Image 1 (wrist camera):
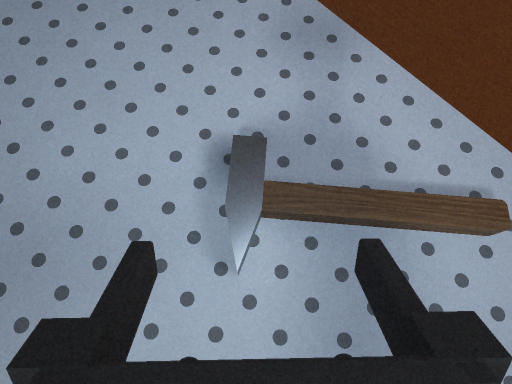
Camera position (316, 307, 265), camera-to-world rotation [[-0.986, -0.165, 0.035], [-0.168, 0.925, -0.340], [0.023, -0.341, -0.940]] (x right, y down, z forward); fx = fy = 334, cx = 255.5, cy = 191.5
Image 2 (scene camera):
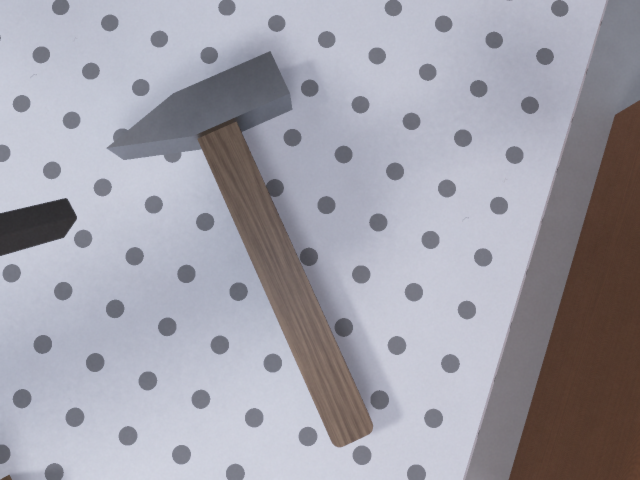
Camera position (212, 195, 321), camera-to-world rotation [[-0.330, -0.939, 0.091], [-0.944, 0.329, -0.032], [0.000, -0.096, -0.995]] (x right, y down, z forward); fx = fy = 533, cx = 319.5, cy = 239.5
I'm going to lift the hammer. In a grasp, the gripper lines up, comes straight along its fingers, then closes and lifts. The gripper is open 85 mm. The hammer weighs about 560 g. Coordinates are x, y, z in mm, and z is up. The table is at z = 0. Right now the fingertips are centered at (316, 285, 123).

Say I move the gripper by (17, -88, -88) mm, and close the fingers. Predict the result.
The fingers miss it, and close on air.

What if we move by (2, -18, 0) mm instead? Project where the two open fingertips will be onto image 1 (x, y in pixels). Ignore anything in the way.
(162, 218) and (355, 216)

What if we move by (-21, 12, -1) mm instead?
(198, 297) and (404, 294)
